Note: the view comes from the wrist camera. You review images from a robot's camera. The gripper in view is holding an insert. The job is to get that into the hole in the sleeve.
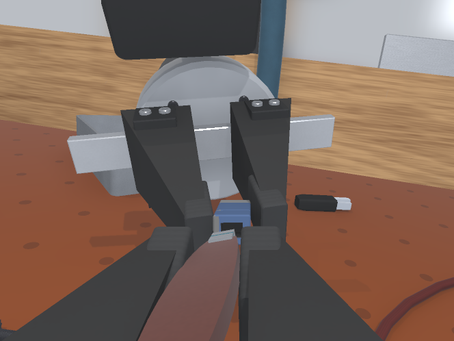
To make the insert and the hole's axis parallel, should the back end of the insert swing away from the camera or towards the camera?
away

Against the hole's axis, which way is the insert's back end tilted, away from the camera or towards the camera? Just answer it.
towards

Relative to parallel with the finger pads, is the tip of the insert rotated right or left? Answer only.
right

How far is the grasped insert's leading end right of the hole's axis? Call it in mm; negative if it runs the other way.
-1

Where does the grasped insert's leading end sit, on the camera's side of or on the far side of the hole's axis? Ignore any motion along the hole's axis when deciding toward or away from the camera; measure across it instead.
camera's side

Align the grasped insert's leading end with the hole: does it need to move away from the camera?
yes

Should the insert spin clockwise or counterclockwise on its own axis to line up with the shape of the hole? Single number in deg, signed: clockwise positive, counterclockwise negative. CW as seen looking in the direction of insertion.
10

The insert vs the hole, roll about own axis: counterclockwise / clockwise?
counterclockwise

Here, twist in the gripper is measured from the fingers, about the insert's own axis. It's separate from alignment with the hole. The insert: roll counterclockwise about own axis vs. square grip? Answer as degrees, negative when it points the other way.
10
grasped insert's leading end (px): (224, 237)
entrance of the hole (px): (231, 230)
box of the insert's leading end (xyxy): [212, 228, 236, 246]
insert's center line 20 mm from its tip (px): (214, 262)
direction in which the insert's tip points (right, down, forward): [0.03, -0.03, 1.00]
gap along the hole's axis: 10 mm
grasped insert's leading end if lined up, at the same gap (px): (229, 241)
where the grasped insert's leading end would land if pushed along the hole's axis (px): (227, 227)
